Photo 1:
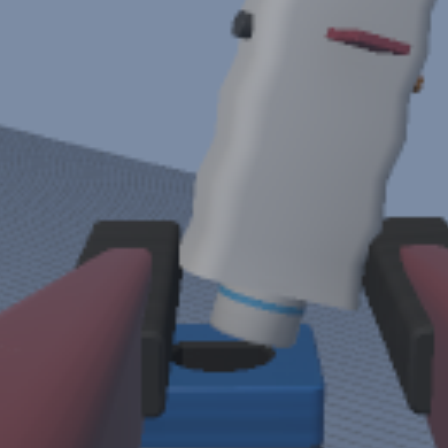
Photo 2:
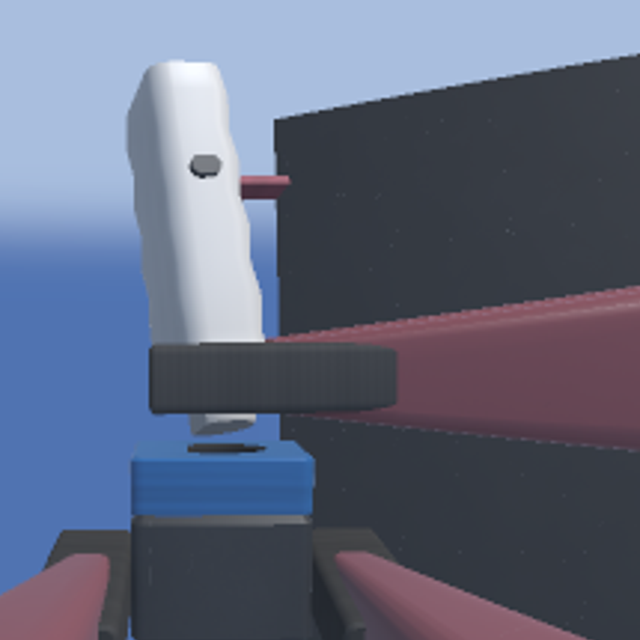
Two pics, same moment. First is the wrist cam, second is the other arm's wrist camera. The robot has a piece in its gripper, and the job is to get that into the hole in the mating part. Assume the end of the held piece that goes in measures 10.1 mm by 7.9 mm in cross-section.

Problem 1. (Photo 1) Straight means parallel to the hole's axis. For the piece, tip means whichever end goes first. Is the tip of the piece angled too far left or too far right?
Too far left

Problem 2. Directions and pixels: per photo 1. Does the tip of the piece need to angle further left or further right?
Further right

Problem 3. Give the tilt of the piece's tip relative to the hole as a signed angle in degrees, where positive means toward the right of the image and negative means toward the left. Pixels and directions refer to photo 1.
-16°

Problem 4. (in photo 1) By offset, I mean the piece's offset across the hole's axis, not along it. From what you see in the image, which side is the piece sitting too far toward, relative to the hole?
The right

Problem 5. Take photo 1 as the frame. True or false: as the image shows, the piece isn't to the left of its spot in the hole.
True

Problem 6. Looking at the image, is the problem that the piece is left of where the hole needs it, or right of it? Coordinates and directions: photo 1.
It's right of it.

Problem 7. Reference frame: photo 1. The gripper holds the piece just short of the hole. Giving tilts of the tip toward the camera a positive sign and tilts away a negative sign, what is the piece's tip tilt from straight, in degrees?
+8°
